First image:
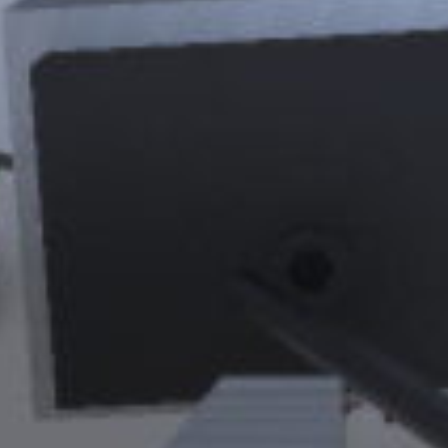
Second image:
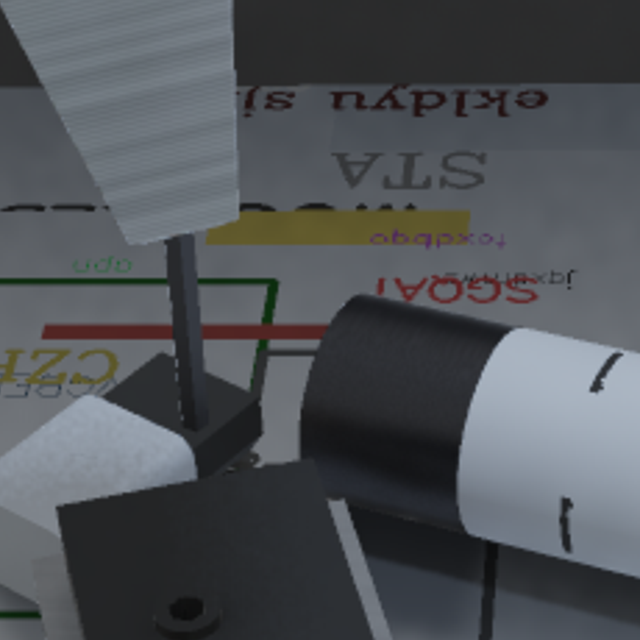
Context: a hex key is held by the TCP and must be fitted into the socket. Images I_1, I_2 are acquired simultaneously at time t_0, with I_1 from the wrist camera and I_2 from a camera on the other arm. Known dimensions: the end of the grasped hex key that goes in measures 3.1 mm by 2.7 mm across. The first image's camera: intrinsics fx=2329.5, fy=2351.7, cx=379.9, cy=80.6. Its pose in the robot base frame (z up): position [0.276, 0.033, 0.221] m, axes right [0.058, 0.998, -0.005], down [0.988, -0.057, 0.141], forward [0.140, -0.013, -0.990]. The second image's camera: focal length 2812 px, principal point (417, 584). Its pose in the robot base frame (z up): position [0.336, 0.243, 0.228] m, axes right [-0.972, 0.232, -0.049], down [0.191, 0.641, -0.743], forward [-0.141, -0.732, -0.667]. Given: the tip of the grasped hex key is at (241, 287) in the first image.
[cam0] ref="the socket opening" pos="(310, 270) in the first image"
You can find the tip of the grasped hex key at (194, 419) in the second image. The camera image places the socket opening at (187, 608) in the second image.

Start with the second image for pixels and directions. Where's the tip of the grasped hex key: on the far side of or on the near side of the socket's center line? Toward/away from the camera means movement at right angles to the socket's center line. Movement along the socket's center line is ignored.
Far side

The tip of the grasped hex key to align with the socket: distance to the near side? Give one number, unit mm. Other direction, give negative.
5

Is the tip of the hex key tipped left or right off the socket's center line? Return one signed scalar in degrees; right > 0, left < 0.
-1.0

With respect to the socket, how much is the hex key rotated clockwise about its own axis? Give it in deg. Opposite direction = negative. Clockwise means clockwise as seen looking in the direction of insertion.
3.5

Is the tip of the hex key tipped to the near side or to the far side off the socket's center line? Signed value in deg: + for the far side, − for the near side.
21.5

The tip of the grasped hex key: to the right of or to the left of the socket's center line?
Right

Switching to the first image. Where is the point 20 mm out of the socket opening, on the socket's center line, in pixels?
(301, 330)

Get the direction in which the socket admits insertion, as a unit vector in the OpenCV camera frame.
[0.00, -0.14, 0.99]

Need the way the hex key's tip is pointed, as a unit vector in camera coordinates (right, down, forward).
[-0.36, -0.12, 0.92]

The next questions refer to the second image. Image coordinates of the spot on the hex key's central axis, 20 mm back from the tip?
(185, 313)

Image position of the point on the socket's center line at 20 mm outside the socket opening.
(166, 460)

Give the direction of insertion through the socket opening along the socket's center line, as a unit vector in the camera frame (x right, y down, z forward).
[0.05, 0.74, 0.67]

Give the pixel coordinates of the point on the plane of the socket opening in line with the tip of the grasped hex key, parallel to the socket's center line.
(215, 575)

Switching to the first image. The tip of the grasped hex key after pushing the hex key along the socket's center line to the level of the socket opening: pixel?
(257, 228)
